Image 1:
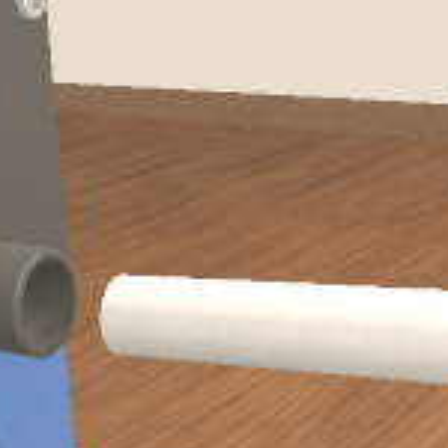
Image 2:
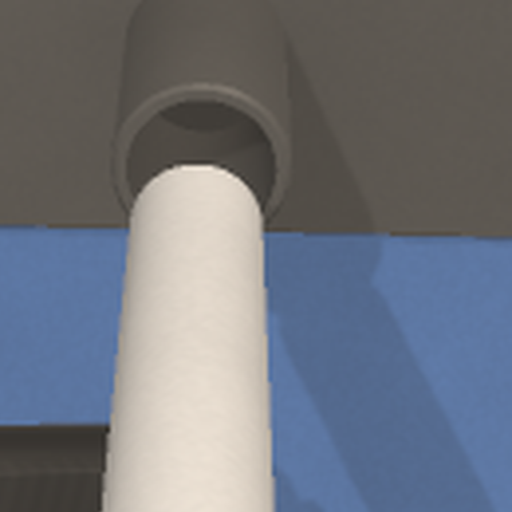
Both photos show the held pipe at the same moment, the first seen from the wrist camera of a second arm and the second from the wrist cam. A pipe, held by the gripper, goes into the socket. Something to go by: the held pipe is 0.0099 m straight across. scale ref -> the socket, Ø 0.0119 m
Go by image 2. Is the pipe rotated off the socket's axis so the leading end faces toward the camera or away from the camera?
away
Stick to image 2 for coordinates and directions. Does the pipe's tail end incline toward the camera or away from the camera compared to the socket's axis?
toward
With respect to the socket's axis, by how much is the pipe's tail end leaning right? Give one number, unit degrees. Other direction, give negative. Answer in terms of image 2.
0
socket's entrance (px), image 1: (48, 304)
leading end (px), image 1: (121, 315)
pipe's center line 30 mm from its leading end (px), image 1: (355, 331)
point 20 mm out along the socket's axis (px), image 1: (186, 323)
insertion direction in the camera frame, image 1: [-0.87, -0.17, 0.46]
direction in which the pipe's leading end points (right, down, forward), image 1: [-0.86, -0.11, 0.49]
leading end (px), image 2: (196, 227)
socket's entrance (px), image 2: (201, 170)
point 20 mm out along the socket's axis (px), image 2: (198, 278)
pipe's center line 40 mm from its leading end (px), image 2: (189, 459)
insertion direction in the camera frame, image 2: [0.00, -0.38, 0.92]
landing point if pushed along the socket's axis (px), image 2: (198, 169)
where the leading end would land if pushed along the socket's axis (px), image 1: (47, 304)
